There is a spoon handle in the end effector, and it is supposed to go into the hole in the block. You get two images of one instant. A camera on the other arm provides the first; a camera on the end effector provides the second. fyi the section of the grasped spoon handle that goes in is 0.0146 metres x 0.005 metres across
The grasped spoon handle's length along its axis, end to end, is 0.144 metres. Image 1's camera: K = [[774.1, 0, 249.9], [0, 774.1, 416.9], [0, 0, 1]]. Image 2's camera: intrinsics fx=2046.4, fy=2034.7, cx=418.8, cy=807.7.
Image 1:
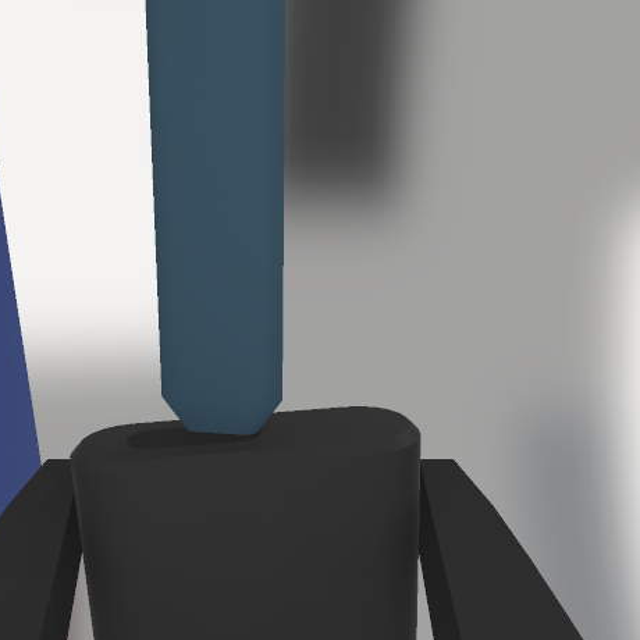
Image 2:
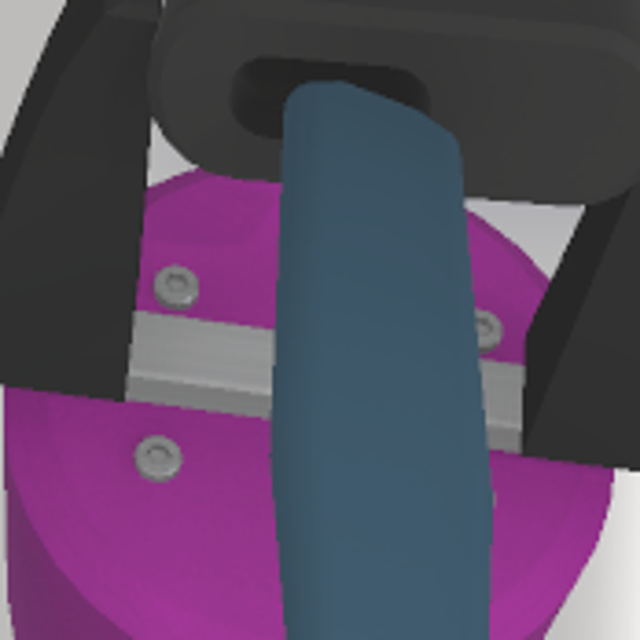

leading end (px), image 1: [222, 429]
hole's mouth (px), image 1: [193, 435]
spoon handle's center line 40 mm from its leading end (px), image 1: [215, 65]
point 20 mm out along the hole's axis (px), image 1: [180, 267]
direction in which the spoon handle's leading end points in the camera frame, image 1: [0.01, 0.95, 0.30]
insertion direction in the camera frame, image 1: [0.05, 0.95, 0.31]
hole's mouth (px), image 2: [330, 103]
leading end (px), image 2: [372, 111]
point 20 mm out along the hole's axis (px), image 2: [316, 224]
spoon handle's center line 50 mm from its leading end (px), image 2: [382, 466]
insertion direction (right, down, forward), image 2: [0.02, -0.70, 0.72]
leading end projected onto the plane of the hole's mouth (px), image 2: [372, 108]
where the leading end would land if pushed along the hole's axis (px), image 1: [222, 433]
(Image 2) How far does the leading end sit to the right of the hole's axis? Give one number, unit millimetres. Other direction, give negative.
3.4
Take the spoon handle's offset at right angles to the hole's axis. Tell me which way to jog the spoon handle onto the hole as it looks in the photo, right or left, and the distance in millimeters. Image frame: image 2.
Left, 3.4 millimeters
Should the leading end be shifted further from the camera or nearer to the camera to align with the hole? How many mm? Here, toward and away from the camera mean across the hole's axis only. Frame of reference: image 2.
nearer, 0.1 mm
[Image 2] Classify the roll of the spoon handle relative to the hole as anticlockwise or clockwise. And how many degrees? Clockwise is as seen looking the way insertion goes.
clockwise, 18°
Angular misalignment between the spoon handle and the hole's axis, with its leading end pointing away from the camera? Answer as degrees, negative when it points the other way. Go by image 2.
1
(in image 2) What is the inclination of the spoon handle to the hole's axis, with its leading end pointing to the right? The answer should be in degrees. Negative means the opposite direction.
-3
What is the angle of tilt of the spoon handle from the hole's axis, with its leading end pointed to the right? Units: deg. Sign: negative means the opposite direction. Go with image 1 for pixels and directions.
-3
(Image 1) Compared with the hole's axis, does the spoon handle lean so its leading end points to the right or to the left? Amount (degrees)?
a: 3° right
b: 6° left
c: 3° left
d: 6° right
c
